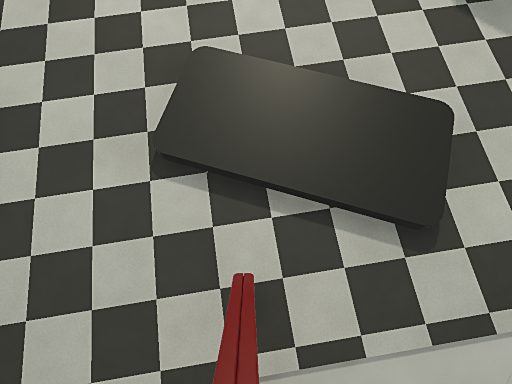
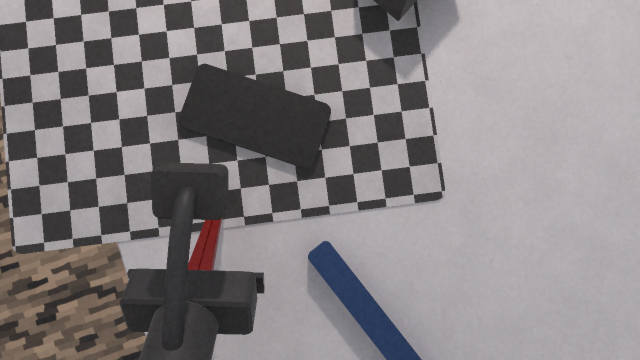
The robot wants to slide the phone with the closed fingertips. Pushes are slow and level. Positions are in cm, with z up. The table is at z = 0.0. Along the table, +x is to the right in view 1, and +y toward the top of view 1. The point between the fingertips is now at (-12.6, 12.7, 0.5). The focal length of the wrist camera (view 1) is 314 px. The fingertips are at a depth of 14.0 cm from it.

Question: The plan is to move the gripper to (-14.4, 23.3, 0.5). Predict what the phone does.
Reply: It slides, and turns clockwise by about 35° (seen from above).
